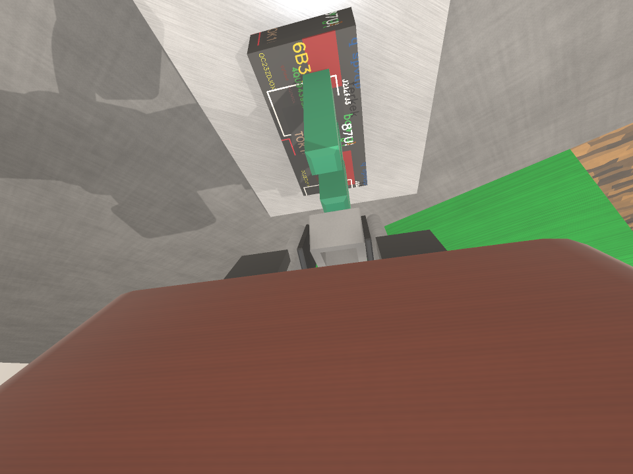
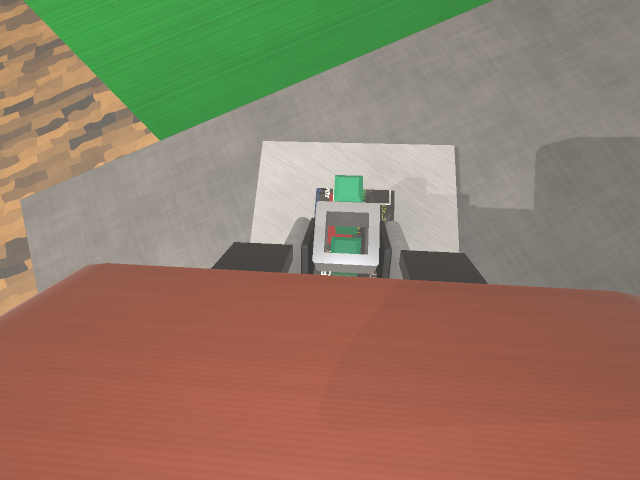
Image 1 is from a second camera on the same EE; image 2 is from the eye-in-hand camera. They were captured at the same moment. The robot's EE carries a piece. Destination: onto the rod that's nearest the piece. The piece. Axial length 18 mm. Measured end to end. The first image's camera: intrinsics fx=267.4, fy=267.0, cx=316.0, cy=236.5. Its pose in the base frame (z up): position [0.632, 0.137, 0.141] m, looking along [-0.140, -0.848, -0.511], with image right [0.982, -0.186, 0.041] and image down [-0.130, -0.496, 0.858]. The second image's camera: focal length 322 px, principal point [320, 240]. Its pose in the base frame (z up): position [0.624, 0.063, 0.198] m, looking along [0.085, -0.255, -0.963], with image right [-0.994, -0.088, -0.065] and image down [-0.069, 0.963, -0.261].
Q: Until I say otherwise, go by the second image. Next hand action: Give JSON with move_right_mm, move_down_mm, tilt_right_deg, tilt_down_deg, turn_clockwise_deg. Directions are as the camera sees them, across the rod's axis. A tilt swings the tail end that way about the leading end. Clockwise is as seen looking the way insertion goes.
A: {"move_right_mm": -0.1, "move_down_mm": 0.3, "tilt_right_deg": 0, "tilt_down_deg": 0, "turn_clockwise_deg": 0}
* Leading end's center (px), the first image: [337, 224]
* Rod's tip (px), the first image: [335, 208]
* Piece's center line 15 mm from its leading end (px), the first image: [339, 252]
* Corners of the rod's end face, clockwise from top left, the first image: [325, 204], [343, 201], [346, 212], [328, 215]
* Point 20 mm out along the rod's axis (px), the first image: [339, 244]
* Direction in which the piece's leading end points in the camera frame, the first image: [-0.04, -0.86, 0.51]
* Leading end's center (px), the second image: [346, 244]
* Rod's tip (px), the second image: [345, 250]
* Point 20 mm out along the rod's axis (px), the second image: [346, 238]
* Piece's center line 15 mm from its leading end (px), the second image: [346, 234]
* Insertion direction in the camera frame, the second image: [0.06, 0.26, 0.96]
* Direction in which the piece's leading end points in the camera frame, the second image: [0.07, 0.26, 0.96]
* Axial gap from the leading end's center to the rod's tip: 9 mm
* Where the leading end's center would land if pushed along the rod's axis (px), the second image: [345, 249]
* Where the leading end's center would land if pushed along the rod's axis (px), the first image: [335, 209]
